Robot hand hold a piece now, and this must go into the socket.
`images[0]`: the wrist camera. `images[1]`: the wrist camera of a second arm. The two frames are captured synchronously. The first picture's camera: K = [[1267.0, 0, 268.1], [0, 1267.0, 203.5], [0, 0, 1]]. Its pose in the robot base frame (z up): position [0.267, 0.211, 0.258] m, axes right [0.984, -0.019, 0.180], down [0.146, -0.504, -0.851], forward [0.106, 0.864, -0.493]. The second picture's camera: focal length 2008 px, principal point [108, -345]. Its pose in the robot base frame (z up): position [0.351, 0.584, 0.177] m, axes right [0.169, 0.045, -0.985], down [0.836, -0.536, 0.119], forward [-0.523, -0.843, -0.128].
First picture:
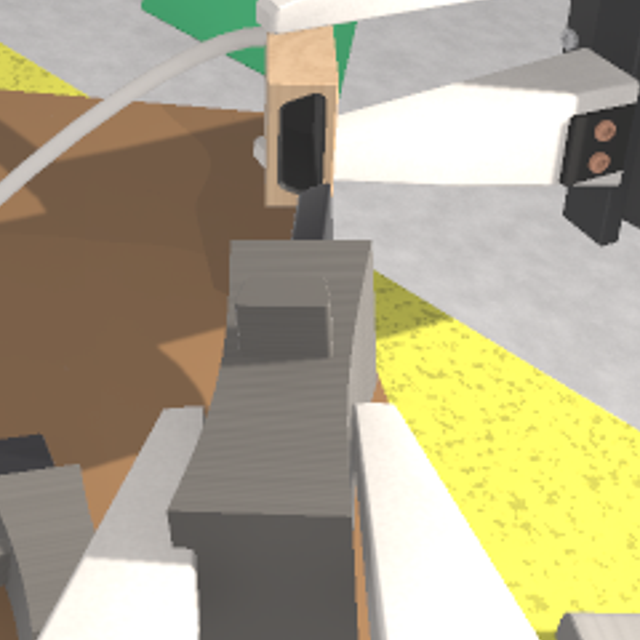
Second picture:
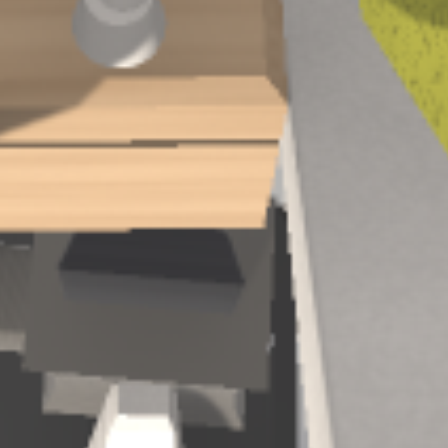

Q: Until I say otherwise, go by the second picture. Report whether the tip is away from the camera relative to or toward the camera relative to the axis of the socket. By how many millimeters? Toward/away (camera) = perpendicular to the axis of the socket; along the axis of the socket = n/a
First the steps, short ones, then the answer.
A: The second picture: tip at [152, 250], socket at [119, 164]
The first picture: tip at [317, 228], socket at [301, 147]
Let g be the gap along the axis, d the offset away from the second picture's camera, and s the offset to the right in the second picture
s ≈ 3.2 mm
In the second picture it looks 8.2 mm out along the axis: 0.3 g - 0.95 d + 0.03 s = 8.2
In the first picture it looks 13.4 mm out along the axis: 0.51 g - 0.05 d + 0.86 s = 13.4
Solving: g = 20.7 mm, d = -2.0 mm
Answer: Toward, 2.0 mm

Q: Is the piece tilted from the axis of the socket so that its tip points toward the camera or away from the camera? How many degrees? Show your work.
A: Tip at [152, 250]
50 mm back along its center line: [149, 315]
If it were straight, that would be at [147, 366]
The difference has a component of 50.5 px away from the camera
At about 8.54 px/mm, that's 50.5 / 8.54 = 5.9 mm
Its back end leans asin(5.9 / 50) = 7° that way, so its tip points toward the camera
Answer: Toward, 7°

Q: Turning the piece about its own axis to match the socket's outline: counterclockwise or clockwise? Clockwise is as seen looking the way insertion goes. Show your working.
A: Across its tip, its midline runs from [65, 242] to [239, 257]
Matched to the socket, that would run from [65, 251] to [240, 249]
So it's rolled about 5° counterclockwise
Answer: Clockwise

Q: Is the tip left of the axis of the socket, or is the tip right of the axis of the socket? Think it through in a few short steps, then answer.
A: Tip at [152, 250], socket at [119, 164]
Gap along the axis ≈ 20.6 mm
Pushed straight in, it lands at [155, 186]
Its miss has a component of 35.7 px right
Scale that way ≈ 11.09 px/mm
Offset = 35.7 / 11.09 = 3.2 mm
Answer: Right
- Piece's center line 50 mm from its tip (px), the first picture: [287, 446]
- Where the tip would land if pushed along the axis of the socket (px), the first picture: [312, 162]

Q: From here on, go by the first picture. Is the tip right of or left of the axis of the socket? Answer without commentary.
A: Right

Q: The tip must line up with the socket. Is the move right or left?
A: Left

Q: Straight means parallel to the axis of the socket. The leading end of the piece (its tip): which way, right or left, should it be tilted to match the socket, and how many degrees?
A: Left, 7°

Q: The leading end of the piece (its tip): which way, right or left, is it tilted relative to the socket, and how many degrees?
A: Right, 7°
